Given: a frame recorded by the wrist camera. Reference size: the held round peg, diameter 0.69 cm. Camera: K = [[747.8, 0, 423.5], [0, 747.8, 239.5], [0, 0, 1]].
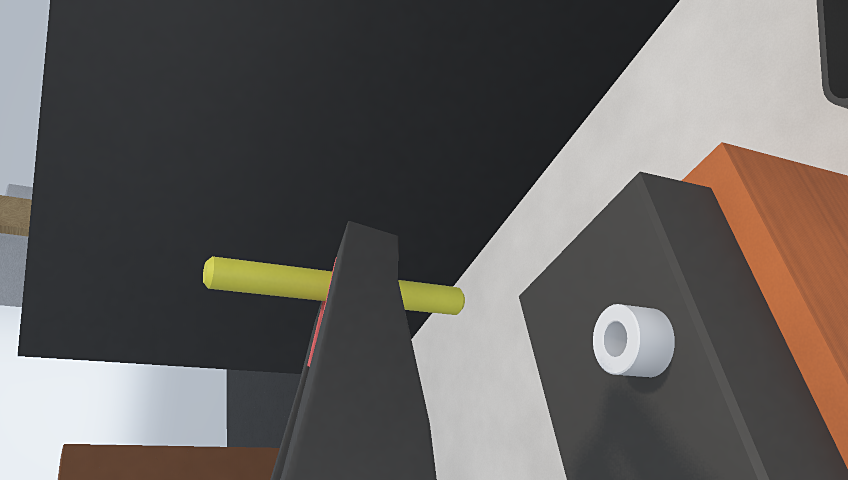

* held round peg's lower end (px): (460, 301)
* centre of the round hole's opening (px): (614, 338)
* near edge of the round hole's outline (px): (626, 340)
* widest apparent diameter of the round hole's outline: 35 px
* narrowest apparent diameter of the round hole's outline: 23 px
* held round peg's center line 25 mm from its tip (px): (366, 290)
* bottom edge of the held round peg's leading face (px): (459, 310)
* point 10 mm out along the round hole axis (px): (583, 335)
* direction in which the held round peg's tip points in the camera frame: [0.89, 0.14, 0.43]
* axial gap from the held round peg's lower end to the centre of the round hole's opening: 42.2 mm
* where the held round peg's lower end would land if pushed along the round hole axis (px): (597, 317)
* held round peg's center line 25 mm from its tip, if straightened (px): (366, 290)
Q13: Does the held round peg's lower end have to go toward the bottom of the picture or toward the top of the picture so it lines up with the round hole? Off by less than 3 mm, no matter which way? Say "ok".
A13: down
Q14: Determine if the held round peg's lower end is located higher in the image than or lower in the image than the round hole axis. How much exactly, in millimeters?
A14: 5.1 mm higher
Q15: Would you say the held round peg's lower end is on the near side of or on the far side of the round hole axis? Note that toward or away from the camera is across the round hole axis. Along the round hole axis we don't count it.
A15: far side
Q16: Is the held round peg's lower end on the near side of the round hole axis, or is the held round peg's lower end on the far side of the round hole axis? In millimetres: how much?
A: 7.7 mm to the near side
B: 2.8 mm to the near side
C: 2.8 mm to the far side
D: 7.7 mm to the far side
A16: D
